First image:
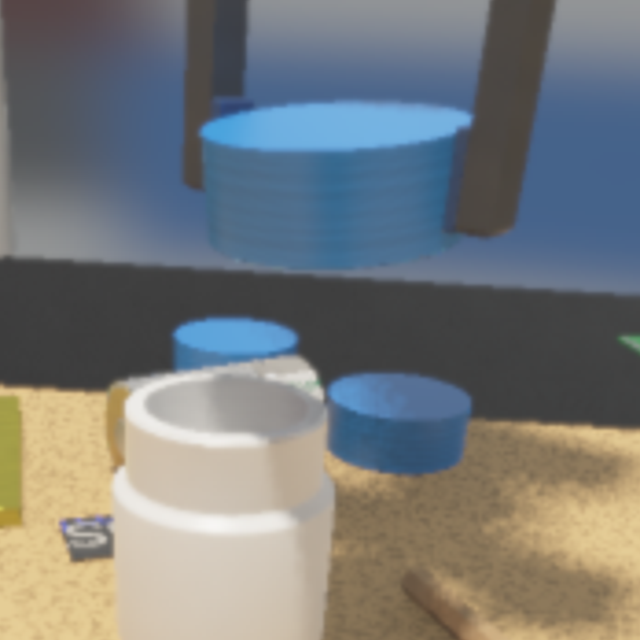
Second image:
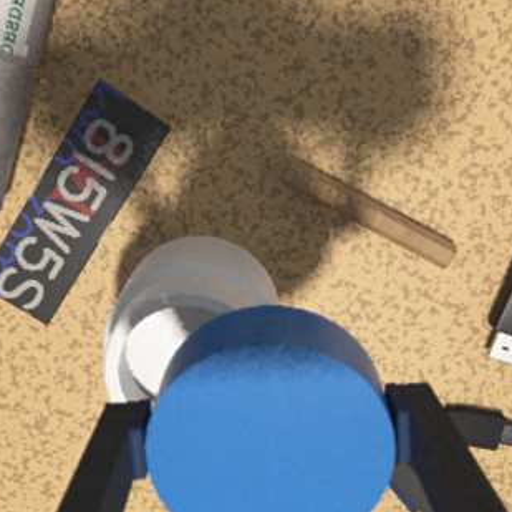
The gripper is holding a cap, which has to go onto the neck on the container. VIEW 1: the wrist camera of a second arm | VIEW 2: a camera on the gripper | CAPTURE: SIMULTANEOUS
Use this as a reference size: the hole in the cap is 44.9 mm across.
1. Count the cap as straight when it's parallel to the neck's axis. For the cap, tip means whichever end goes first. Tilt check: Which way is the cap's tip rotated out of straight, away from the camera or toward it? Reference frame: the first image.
The tip is rotated 4° away from the camera.
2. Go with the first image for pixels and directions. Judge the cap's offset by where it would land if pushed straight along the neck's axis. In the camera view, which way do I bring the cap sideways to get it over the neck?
To the left
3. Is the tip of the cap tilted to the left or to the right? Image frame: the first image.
The tip is tilted to the right.
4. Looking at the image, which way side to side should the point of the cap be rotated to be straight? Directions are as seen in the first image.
Left
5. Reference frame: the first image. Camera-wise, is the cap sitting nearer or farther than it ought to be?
nearer
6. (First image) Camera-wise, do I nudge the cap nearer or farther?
farther
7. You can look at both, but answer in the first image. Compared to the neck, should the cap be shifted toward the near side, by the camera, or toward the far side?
Toward the far side, 8 mm.
